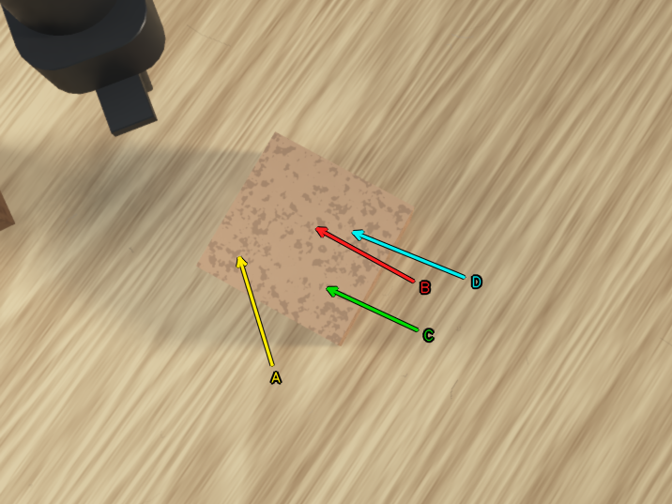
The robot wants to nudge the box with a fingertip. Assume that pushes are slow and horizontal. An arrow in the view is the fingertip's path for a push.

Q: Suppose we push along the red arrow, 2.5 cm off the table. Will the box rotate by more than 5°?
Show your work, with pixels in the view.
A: The push goes from (413, 281) to (317, 228).
In the view, it goes mostly left.
The center of mass is at (309, 242).
The push's line passes above the center of mass.
Pushing left, above the center of mass, turns it counterclockwise.
Answer: Yes.
